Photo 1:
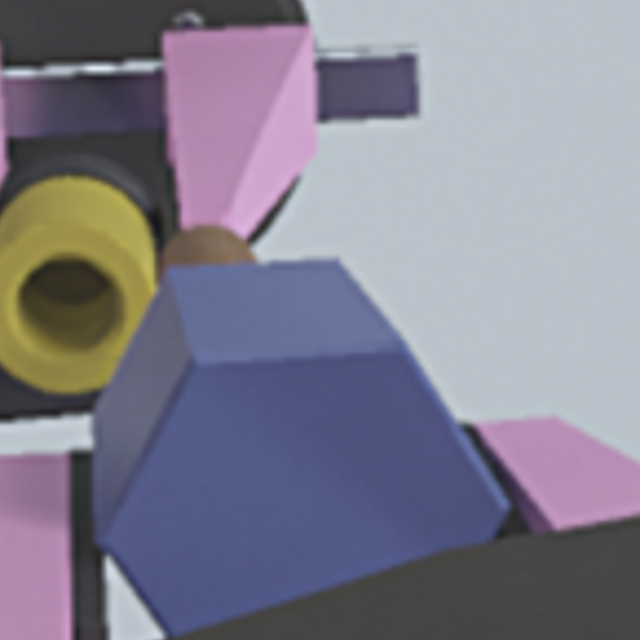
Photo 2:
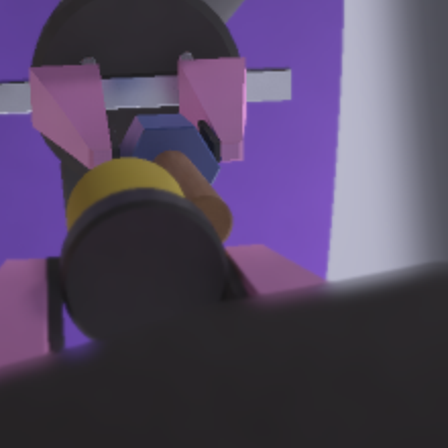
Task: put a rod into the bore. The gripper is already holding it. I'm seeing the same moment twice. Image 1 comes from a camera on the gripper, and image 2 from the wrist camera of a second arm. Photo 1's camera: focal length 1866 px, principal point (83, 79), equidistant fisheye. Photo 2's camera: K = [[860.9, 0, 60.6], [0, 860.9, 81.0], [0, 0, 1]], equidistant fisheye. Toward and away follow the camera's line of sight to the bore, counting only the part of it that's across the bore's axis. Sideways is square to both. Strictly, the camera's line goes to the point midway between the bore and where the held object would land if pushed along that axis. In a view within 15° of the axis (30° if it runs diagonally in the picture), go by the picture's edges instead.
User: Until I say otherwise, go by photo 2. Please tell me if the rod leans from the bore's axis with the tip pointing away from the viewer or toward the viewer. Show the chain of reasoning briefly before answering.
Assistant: Tip at (205, 224)
50 mm back along its center line: (173, 174)
If it were straight, that would be at (166, 152)
The difference has a component of 21.8 px away from the viewer
At about 4.13 px/mm, that's 21.8 / 4.13 = 5.3 mm
Its rear end leans asin(5.3 / 50) = 6° that way, so its tip points toward the viewer
=> toward

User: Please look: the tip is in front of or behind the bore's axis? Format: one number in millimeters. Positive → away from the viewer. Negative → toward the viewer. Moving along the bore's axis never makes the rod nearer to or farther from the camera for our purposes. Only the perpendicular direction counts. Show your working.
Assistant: Tip at (205, 224), bore at (126, 214)
Gap along the axis ≈ 10.5 mm
Pushed straight in, it lands at (217, 245)
Its miss has a component of 64.1 px away from the viewer
Scale that way ≈ 5.74 px/mm
Offset = 64.1 / 5.74 = 11.2 mm
=> +11.2
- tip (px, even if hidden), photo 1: (207, 272)
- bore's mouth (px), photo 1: (66, 309)
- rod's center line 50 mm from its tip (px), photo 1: (253, 391)
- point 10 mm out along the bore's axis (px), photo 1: (63, 338)
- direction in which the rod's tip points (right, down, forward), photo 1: [0.00, -0.07, 1.00]
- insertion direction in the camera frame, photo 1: [0.02, -0.18, 0.98]
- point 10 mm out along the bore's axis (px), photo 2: (120, 196)
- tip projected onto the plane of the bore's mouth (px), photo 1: (202, 245)
